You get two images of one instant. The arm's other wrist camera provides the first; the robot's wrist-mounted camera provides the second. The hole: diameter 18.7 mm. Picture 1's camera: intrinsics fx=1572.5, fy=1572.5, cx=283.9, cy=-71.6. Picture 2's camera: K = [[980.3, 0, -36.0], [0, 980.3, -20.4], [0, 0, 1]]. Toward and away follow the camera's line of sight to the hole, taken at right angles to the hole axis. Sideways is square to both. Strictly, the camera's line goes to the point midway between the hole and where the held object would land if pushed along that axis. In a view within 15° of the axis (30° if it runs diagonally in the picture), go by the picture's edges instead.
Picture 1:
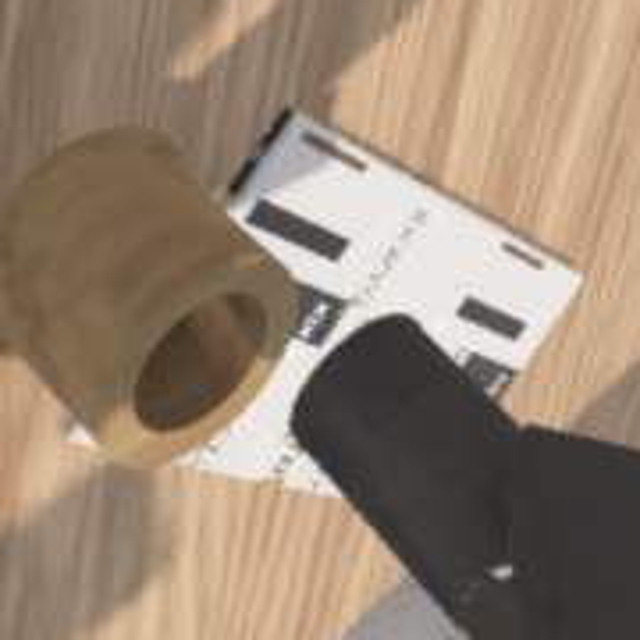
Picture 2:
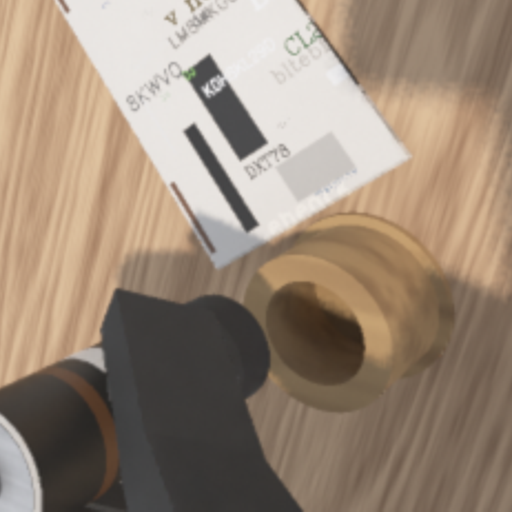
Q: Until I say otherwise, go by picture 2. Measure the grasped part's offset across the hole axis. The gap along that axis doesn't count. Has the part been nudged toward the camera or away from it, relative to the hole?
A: Away from it

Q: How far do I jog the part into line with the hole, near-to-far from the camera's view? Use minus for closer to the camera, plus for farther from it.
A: -8.5 mm

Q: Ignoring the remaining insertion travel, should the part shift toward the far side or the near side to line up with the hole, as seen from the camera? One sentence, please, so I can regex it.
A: It should shift toward the near side.

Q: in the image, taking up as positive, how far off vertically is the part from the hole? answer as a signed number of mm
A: +6.6 mm

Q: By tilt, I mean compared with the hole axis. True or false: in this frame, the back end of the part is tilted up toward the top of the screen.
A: True

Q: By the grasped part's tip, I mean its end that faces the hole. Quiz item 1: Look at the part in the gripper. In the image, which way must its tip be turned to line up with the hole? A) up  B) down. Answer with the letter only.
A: A

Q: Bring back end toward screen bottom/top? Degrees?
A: Toward screen bottom, 2.0°

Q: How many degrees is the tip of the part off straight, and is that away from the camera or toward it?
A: 5.0°, away from the camera

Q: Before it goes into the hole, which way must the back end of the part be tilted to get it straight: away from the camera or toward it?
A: The back end must be tilted 5.0° away from the camera.
